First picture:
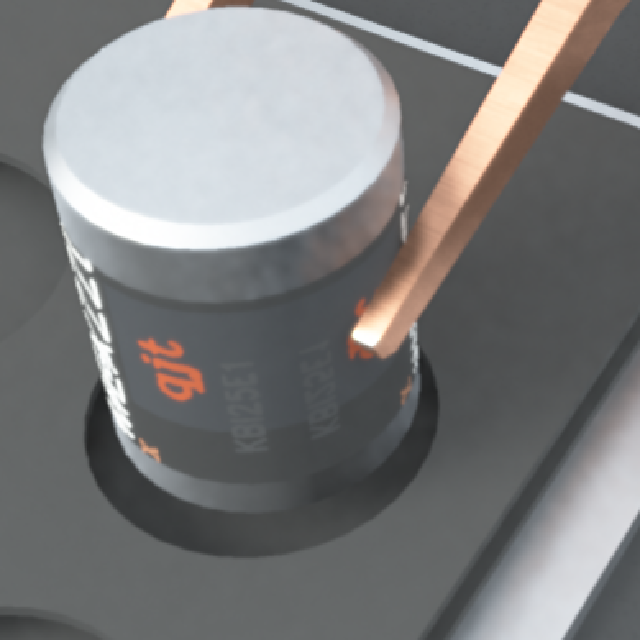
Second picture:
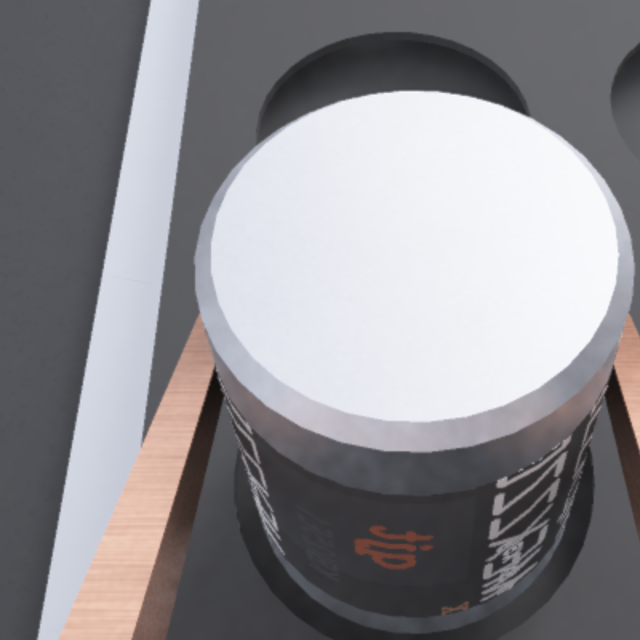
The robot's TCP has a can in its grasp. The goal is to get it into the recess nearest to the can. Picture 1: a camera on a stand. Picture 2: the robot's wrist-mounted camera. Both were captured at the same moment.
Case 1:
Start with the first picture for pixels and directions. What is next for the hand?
It's lined up and straight, so slide it straight in.
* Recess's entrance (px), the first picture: [263, 411]
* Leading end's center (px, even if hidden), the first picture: [269, 397]
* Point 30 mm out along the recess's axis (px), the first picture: [240, 278]
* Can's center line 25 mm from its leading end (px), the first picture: [250, 287]
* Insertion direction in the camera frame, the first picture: [-0.02, 0.67, 0.74]
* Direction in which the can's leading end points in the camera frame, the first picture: [-0.02, 0.67, 0.74]
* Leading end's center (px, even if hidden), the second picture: [414, 472]
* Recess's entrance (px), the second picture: [414, 464]
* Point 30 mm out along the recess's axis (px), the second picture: [414, 365]
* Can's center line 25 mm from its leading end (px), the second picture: [414, 391]
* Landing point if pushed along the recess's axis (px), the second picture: [414, 476]
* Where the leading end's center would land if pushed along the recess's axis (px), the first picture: [270, 403]
